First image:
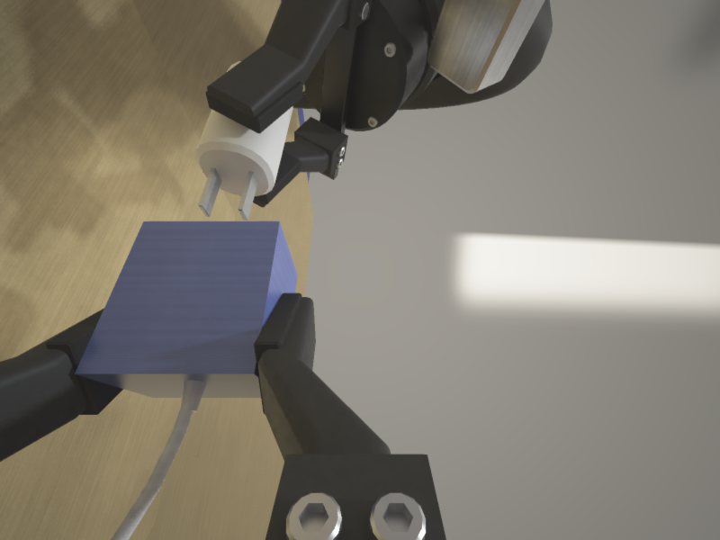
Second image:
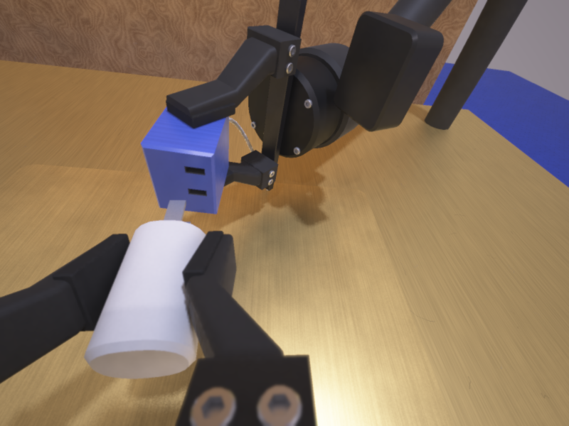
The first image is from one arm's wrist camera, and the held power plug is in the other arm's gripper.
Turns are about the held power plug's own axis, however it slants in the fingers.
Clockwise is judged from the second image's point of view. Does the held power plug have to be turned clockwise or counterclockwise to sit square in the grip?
Counterclockwise
